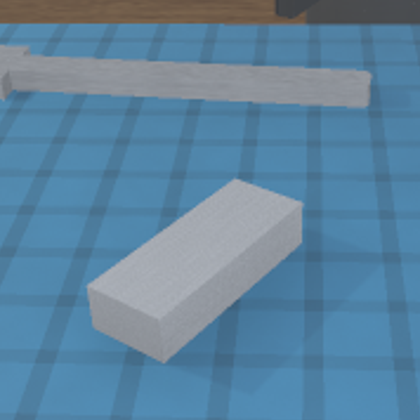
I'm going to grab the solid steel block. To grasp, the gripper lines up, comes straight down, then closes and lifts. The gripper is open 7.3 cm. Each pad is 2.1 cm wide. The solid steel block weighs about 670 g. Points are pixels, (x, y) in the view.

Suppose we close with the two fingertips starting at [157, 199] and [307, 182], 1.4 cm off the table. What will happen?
It slips out as the fingers close.
